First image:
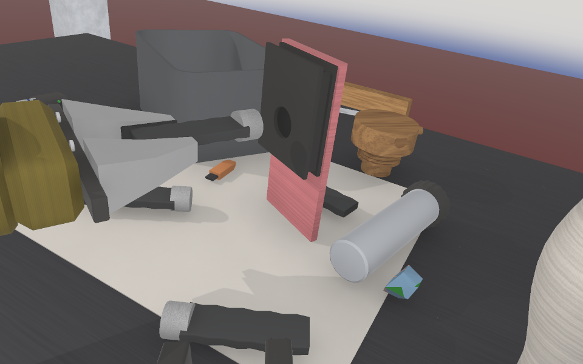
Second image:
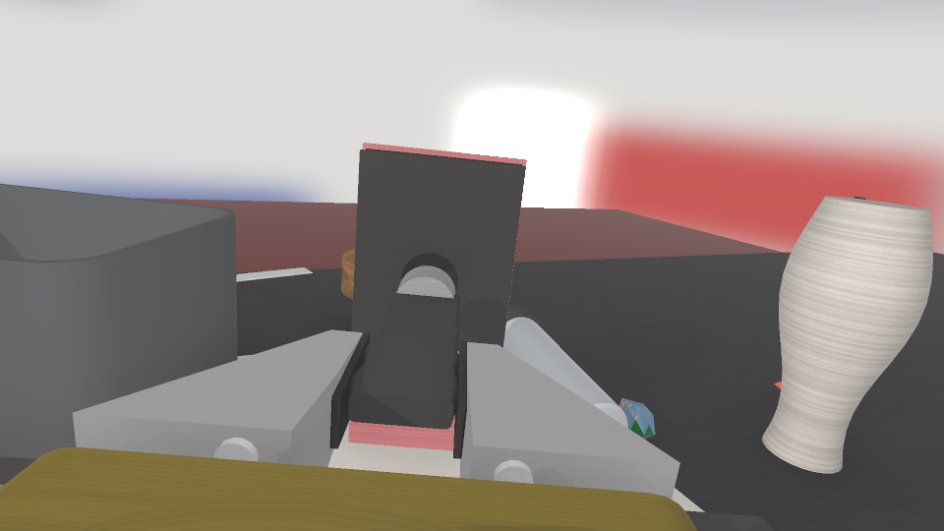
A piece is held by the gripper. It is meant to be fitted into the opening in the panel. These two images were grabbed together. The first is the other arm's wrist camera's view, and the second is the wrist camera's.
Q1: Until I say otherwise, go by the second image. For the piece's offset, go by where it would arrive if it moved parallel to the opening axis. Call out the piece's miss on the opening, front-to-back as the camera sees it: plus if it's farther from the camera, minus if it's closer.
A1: -2 mm
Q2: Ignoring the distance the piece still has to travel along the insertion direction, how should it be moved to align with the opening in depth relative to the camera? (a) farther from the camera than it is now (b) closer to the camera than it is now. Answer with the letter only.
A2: a
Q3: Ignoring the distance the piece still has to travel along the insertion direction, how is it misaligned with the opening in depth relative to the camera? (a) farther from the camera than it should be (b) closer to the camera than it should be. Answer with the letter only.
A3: b
